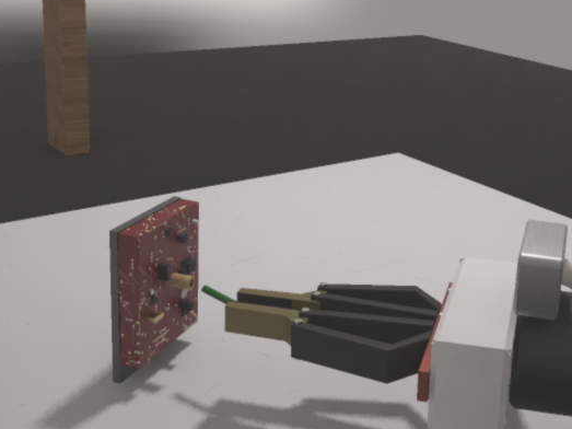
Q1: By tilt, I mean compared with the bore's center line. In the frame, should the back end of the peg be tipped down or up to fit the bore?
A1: up
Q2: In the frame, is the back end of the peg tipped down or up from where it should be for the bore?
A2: down
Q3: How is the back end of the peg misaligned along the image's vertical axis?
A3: Tilted down
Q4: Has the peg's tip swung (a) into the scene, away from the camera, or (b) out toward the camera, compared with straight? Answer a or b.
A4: a
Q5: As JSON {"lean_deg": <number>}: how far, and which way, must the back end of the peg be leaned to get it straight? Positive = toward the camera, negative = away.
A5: {"lean_deg": -12.9}
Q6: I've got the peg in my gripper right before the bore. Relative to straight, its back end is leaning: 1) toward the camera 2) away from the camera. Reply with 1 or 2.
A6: 1
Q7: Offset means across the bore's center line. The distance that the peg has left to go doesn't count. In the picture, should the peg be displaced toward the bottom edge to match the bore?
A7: No
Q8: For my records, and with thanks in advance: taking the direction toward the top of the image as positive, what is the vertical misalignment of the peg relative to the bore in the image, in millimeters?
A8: -1.3 mm
